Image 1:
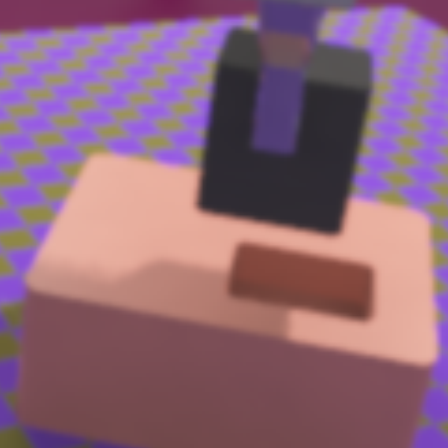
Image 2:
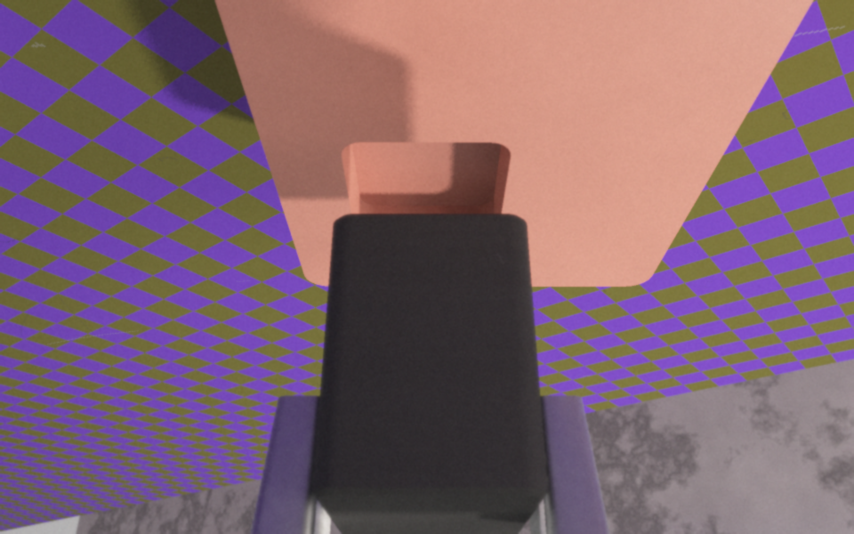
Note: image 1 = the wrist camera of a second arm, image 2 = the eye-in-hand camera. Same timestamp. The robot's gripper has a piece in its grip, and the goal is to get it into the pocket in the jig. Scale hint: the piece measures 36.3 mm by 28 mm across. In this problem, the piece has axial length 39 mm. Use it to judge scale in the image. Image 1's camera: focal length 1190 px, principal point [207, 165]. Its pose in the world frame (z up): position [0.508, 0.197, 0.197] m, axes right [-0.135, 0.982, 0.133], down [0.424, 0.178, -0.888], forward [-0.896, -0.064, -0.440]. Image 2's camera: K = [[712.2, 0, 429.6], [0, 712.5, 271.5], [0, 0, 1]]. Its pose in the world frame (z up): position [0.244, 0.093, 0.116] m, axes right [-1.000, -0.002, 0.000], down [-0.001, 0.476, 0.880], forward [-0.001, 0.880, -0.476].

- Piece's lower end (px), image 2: [430, 272]

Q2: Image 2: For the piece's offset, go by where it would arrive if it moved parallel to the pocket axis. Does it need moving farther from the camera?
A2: Yes.

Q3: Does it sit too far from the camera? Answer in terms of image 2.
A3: No.

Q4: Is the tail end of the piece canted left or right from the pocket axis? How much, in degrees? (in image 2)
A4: 0 deg
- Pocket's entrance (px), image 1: [302, 280]
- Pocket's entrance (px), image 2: [426, 204]
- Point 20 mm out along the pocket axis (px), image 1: [315, 211]
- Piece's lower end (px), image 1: [271, 200]
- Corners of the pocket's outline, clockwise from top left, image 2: [339, 142], [513, 142], [494, 253], [358, 253]
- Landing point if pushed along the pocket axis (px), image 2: [430, 169]
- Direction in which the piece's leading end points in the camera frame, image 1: [-0.13, 0.89, 0.44]
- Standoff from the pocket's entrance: 0.0206 m
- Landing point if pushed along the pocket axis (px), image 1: [259, 270]
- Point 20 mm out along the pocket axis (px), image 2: [426, 299]
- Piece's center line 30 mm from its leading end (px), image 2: [430, 457]

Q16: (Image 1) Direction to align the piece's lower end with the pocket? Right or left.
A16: Right

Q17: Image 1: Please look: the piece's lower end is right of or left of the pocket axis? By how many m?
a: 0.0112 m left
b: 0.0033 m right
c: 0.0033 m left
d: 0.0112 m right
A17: a
